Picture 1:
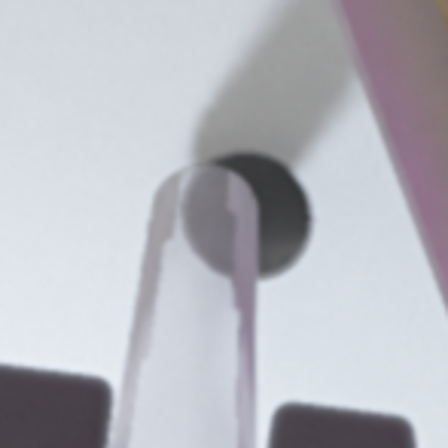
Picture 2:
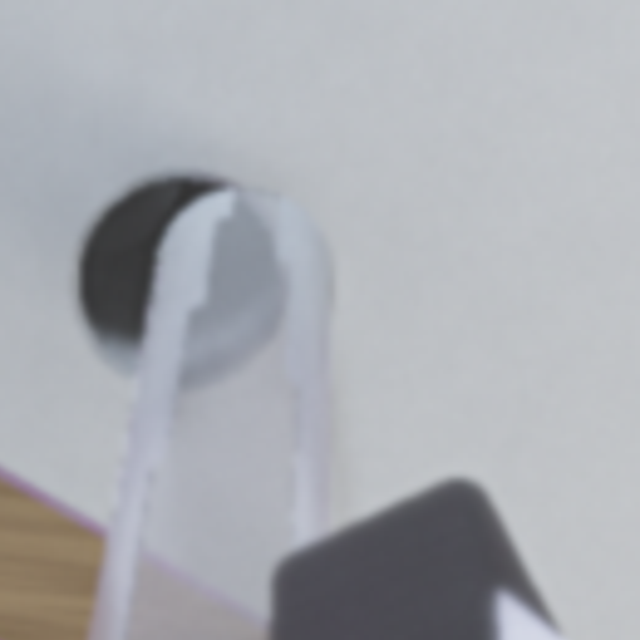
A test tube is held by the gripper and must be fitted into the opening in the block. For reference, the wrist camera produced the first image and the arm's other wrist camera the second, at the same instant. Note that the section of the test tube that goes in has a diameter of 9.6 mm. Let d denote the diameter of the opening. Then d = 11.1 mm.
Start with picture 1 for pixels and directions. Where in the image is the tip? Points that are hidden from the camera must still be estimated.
(203, 214)
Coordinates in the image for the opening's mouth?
(247, 216)
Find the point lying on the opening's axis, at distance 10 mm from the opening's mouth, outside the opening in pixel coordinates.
(222, 248)
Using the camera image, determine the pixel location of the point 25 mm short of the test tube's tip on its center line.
(195, 308)
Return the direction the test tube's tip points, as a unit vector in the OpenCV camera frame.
[0.04, -0.41, 0.91]
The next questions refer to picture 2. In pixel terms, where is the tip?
(246, 271)
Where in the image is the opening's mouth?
(180, 281)
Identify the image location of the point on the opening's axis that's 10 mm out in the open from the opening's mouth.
(206, 317)
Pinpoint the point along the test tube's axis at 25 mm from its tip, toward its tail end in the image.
(231, 419)
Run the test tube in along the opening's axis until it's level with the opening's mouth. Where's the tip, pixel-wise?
(237, 260)
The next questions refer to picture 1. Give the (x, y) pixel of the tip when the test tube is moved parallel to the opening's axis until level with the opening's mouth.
(212, 204)
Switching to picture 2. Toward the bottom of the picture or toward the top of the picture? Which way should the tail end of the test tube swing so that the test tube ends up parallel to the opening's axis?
up
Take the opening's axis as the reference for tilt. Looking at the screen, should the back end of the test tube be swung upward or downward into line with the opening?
upward
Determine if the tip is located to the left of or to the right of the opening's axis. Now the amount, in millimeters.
3.1 mm right
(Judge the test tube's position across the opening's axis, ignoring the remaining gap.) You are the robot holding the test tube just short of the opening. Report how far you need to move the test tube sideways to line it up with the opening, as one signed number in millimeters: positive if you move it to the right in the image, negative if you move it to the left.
-3.1 mm
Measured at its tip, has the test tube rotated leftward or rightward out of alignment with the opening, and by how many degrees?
Rightward, 10°
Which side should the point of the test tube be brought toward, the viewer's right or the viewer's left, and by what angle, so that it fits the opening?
The viewer's left, 10°
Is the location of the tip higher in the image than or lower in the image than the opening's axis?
higher
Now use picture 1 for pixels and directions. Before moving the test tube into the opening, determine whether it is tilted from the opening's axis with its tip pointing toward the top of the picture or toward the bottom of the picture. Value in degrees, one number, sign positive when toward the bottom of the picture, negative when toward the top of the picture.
-1
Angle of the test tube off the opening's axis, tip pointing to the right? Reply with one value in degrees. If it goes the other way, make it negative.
-12
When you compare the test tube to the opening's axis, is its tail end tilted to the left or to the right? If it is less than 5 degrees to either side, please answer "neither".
right
